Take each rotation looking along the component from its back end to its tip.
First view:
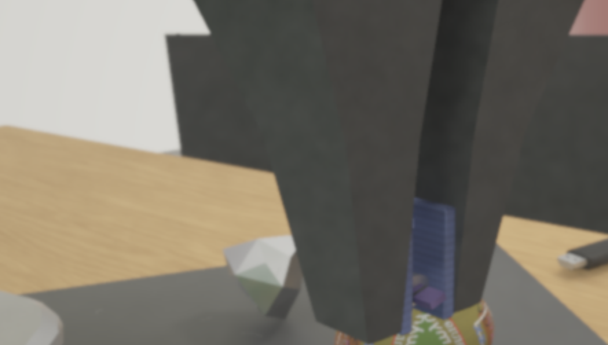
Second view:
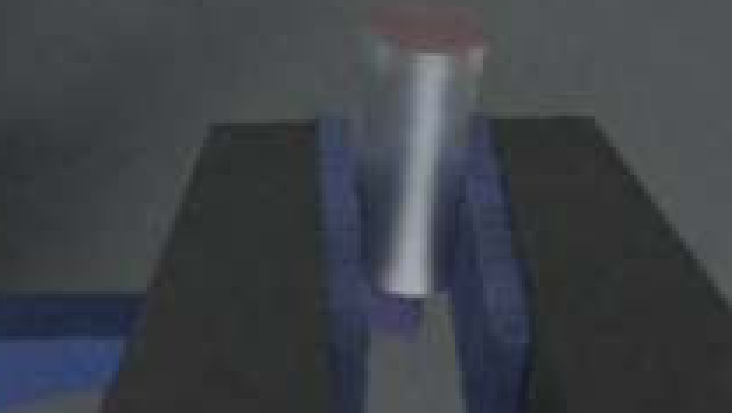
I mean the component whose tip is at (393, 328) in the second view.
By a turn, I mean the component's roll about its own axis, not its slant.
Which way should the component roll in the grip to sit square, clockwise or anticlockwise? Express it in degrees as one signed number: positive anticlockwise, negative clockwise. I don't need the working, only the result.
17

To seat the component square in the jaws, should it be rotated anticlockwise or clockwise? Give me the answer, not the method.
Anticlockwise
